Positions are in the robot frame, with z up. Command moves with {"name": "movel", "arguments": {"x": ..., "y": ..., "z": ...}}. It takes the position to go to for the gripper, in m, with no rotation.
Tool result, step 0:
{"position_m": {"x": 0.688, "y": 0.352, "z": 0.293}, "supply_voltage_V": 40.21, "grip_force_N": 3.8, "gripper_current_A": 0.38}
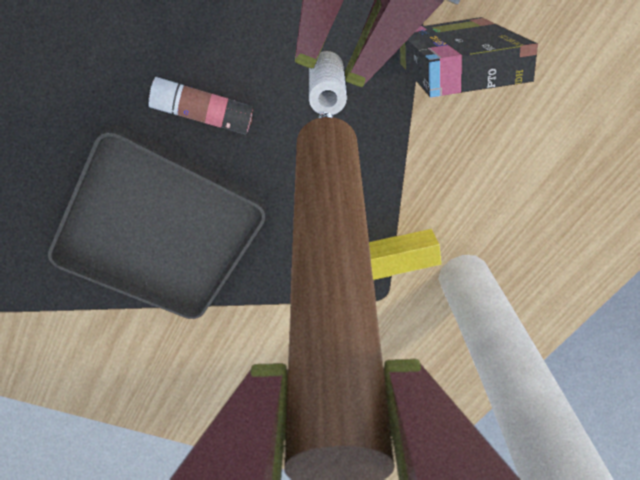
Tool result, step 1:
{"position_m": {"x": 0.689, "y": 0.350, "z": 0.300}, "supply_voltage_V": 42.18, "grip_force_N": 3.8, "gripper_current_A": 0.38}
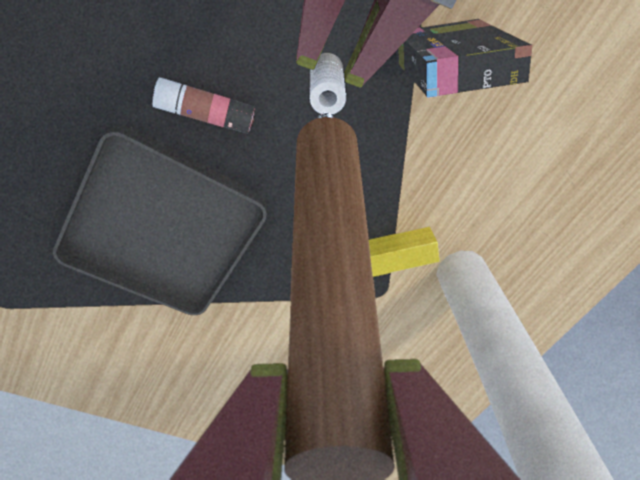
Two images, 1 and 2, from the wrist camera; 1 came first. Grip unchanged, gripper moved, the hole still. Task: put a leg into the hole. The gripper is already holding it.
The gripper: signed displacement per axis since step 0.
{"x": 0.001, "y": -0.002, "z": 0.007}

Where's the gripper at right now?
{"x": 0.689, "y": 0.350, "z": 0.300}
